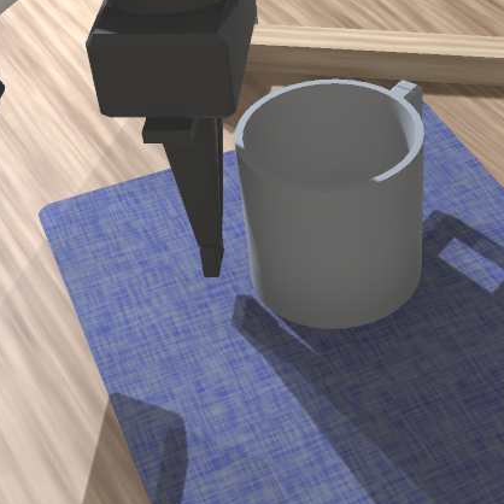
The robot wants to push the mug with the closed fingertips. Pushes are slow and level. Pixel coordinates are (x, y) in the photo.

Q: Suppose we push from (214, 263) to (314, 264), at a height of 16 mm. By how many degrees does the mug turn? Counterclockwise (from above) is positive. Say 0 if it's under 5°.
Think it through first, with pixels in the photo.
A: In the photo, it goes mostly right.
The center of mass is at (340, 207). Projected to the push's height, it's at (341, 236).
The push's line passes below the center of mass.
Pushing right, below the center of mass, turns it counterclockwise.
Answer: 13
